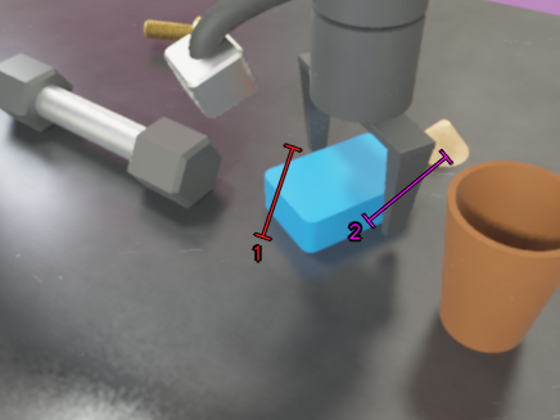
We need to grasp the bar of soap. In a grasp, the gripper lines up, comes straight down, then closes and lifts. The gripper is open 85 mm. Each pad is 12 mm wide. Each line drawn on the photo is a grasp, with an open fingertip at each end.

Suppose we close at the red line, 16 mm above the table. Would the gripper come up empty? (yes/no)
yes
